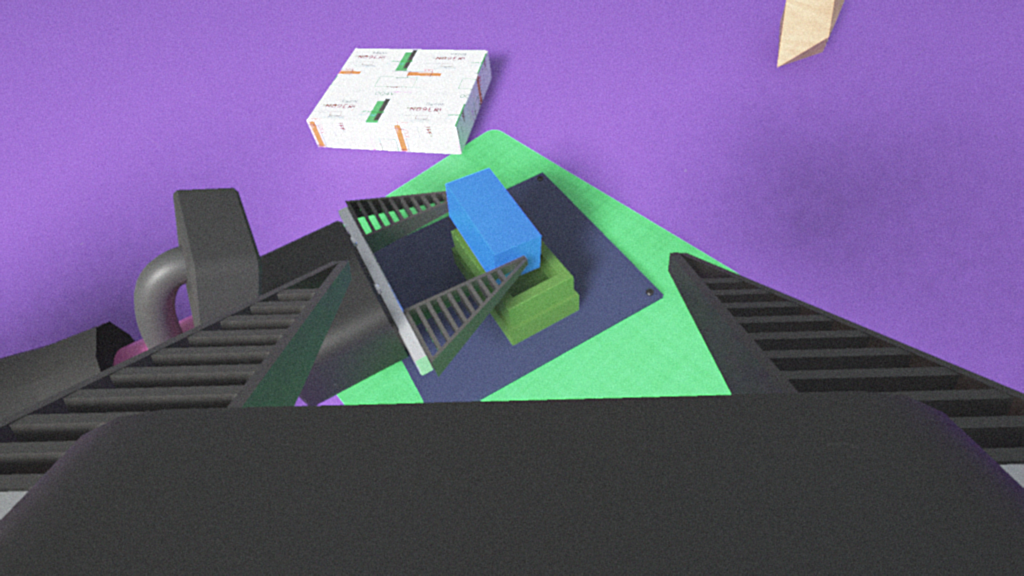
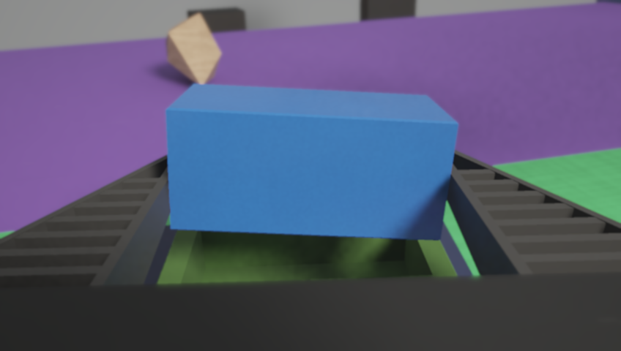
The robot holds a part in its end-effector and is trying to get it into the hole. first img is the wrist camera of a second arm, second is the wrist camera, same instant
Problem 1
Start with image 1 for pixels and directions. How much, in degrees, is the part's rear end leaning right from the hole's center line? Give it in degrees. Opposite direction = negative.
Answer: 5
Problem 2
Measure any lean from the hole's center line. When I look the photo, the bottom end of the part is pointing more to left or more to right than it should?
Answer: left
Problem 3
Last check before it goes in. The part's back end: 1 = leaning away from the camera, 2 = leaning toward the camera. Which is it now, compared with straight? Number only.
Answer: 2
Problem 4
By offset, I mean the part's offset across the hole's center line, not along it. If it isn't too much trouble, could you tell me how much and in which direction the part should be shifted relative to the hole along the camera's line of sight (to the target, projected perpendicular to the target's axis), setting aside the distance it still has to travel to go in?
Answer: 3.4 mm away from the camera
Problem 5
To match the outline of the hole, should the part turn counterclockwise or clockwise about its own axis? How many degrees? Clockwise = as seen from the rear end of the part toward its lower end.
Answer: counterclockwise, 1°
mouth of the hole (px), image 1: (509, 252)
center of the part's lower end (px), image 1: (493, 241)
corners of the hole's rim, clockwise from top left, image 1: (463, 232), (505, 212), (558, 274), (512, 297)
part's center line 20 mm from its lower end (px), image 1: (491, 214)
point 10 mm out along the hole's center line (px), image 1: (507, 239)
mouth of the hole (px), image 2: (305, 246)
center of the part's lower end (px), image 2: (306, 210)
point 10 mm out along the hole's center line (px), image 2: (304, 210)
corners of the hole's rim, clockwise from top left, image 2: (199, 223), (407, 215), (432, 274), (180, 285)
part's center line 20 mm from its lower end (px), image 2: (311, 121)
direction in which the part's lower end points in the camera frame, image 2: [-0.05, 0.94, 0.35]
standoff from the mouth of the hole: 14.4 mm
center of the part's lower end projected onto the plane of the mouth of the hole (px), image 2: (307, 265)
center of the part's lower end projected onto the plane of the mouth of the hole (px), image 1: (496, 259)
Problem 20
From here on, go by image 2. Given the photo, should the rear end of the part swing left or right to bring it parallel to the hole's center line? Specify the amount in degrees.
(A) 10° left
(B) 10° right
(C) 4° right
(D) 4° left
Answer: D
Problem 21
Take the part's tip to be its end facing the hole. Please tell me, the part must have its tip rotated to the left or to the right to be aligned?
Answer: To the right.
